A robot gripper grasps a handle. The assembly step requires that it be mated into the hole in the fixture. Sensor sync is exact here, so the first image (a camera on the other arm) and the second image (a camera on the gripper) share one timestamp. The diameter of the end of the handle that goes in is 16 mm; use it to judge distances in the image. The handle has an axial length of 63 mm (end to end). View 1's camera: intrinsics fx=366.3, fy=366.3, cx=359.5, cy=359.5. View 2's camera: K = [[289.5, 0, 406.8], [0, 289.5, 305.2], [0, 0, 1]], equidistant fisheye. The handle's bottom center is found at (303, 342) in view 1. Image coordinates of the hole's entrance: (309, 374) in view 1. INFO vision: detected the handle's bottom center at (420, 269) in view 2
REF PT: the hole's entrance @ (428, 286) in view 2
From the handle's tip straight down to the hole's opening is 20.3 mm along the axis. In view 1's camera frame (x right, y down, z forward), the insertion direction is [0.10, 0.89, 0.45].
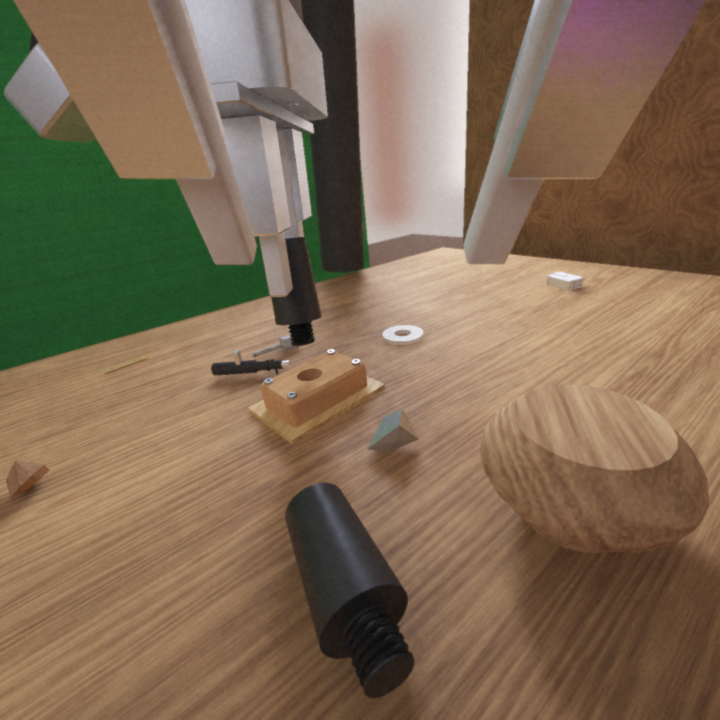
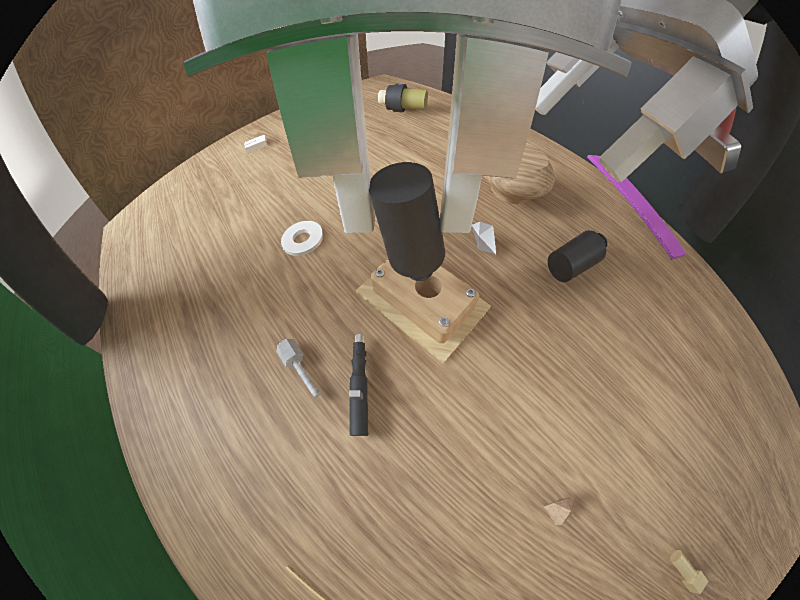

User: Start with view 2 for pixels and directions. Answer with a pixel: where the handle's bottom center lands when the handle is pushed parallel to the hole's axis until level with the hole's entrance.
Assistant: (419, 289)

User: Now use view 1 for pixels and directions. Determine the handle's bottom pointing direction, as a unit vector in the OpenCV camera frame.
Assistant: [0.13, 0.95, 0.30]

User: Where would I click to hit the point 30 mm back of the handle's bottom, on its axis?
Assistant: (294, 296)

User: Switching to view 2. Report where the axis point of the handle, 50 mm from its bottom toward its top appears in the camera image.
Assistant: (405, 205)

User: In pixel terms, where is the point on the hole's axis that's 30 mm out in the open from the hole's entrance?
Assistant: (431, 255)

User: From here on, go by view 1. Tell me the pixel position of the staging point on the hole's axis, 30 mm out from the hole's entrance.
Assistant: (301, 332)

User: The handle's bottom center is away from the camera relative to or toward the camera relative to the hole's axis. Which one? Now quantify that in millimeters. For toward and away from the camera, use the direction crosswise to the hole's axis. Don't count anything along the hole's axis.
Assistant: Away, 6.2 mm

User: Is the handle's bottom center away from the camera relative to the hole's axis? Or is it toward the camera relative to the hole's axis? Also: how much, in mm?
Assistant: Away, 6.2 mm

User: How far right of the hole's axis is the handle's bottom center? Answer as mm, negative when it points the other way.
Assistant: -0.3

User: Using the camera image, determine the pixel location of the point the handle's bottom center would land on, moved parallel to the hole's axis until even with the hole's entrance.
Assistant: (308, 370)

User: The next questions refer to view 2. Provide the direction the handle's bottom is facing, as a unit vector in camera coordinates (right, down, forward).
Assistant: [0.16, 0.43, 0.89]

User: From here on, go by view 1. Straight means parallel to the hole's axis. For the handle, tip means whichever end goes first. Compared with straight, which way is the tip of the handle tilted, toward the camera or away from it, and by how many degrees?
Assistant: Toward the camera, 10°

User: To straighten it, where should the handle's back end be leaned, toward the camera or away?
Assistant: It should be leaned toward the camera.

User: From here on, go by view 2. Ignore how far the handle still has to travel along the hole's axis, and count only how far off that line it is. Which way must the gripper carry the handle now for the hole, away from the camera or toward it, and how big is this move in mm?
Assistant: Away from the camera, 2.7 mm.

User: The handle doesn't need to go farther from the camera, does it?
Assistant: Yes, it does.

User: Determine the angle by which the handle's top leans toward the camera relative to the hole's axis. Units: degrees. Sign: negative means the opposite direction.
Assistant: 4

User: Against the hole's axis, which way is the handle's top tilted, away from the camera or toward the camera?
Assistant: Toward

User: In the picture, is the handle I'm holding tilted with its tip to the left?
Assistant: No

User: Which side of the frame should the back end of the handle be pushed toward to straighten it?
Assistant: Right
